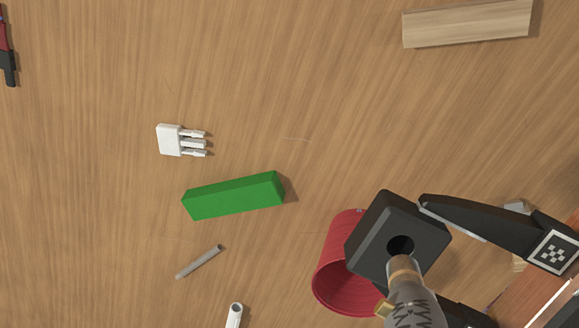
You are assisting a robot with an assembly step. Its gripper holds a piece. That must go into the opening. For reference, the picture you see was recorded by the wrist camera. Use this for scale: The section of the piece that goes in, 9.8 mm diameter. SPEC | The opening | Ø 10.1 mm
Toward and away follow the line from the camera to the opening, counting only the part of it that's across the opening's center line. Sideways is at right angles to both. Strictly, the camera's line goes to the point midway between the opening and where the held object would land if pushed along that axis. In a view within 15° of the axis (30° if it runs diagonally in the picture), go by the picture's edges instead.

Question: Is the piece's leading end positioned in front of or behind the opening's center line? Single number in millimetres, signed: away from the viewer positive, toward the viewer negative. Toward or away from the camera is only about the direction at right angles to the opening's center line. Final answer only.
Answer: -10.6

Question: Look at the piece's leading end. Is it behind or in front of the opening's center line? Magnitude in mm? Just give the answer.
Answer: in front, 10.6 mm

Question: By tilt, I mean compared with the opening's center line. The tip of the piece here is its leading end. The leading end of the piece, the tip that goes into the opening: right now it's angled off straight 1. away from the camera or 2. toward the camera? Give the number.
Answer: 1
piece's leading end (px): (402, 267)
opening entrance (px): (400, 247)
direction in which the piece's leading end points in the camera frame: [0.14, -0.32, 0.94]
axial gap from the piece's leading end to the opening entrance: 24.9 mm
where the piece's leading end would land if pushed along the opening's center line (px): (387, 225)
